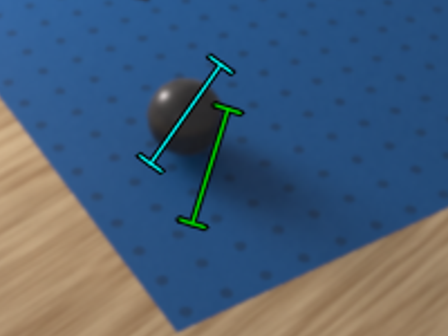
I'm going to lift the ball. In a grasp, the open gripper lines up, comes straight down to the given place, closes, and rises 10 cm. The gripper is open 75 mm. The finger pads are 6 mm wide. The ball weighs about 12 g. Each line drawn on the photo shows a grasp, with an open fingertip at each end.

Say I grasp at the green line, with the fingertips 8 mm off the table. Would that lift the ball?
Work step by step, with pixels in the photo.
Open fingertips: [192, 223] and [228, 109]
Way in: clear.
The fingers overlap it by 20 mm from their tips.
They only catch its edge, so the first finger pushes it aside.
Answer: No.
